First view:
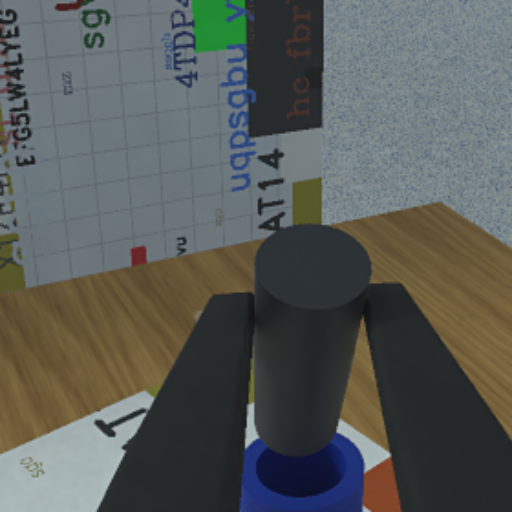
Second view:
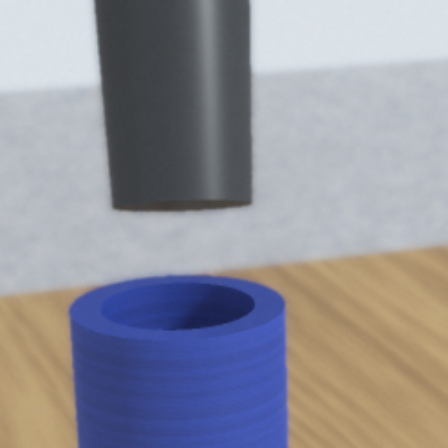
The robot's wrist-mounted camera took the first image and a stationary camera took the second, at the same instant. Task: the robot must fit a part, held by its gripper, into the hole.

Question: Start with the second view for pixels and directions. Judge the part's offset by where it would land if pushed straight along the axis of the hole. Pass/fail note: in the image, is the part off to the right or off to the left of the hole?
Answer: Off to the right
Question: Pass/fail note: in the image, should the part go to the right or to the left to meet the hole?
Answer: To the left
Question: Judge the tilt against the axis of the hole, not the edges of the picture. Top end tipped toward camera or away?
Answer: away
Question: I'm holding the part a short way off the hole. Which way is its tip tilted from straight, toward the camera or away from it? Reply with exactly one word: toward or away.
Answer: toward
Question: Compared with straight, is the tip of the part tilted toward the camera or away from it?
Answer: The tip is tilted 19.4° toward the camera.
